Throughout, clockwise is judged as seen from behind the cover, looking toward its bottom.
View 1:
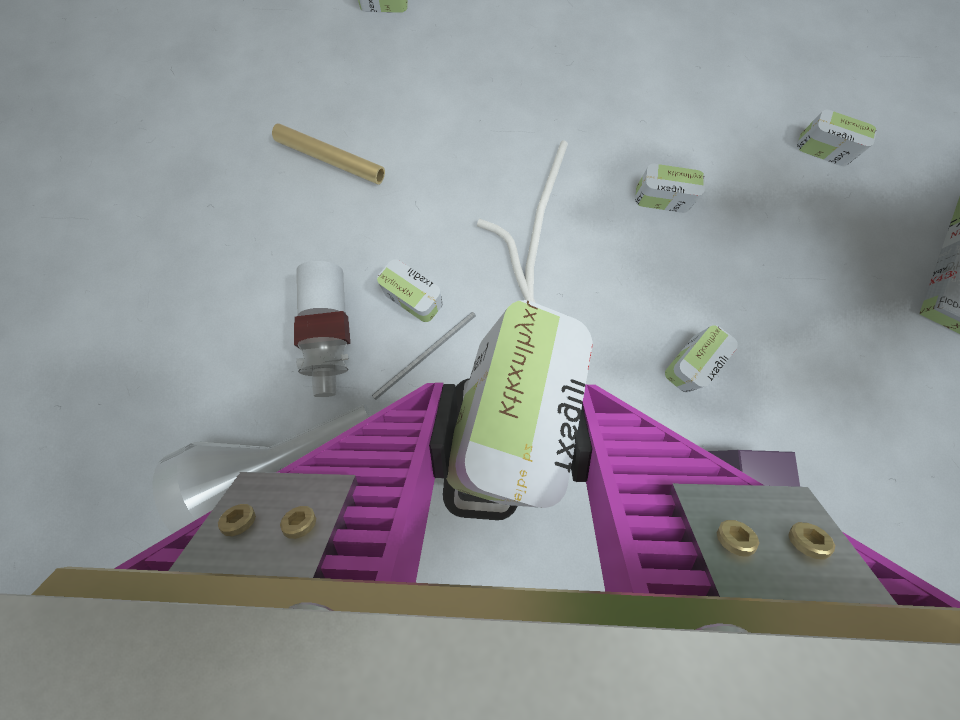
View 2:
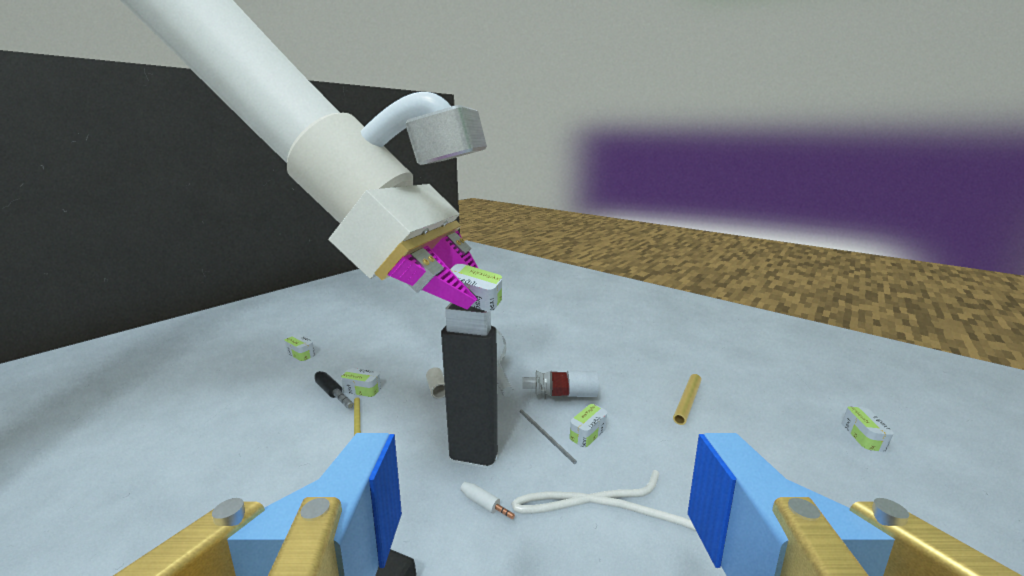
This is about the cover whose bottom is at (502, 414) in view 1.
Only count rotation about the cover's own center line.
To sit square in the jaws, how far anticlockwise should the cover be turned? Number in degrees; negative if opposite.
14
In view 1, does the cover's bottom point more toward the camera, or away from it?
Away
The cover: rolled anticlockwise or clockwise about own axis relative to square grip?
Clockwise
